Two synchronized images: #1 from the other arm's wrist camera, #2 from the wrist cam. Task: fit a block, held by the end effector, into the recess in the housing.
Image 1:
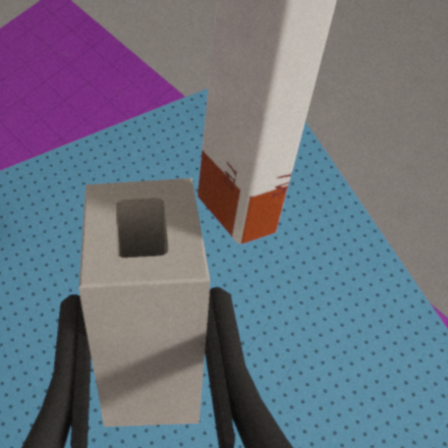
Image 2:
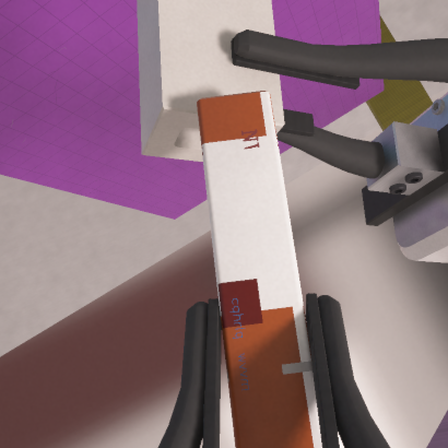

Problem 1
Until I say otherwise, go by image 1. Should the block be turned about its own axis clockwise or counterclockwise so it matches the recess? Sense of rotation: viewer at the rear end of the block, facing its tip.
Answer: clockwise
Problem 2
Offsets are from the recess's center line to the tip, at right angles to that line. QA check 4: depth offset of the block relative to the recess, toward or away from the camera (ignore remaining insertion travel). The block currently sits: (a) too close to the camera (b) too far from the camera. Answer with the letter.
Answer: b
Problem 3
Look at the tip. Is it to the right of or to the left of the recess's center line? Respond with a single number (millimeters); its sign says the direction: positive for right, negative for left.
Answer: +16
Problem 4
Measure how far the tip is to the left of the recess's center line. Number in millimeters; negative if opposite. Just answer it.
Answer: -16
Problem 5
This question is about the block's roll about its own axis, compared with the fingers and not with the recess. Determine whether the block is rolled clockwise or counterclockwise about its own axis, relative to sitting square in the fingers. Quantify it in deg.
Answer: clockwise, 1°
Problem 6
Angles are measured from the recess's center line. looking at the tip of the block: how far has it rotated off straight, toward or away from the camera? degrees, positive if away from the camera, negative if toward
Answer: +2°
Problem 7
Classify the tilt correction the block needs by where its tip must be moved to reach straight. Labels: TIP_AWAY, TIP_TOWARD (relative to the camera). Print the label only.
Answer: TIP_TOWARD
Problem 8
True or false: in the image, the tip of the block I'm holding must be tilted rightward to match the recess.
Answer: True
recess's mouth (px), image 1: (141, 226)
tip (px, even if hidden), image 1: (234, 215)
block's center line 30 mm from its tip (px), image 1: (265, 40)
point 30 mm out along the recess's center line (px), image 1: (132, 53)
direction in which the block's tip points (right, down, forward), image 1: [0.03, 0.67, 0.74]
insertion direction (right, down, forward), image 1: [0.08, 0.69, 0.72]
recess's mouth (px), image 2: (211, 141)
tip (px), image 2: (233, 103)
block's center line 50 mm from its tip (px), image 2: (266, 347)
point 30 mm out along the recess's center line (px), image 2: (219, 267)
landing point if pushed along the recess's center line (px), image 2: (233, 100)
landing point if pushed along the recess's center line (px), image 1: (234, 218)
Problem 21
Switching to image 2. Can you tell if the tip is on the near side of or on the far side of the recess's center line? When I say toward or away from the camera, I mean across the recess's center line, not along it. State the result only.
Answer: near side
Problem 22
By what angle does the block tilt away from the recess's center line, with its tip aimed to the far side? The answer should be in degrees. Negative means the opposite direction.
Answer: +2
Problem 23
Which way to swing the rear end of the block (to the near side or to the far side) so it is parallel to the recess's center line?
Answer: far side
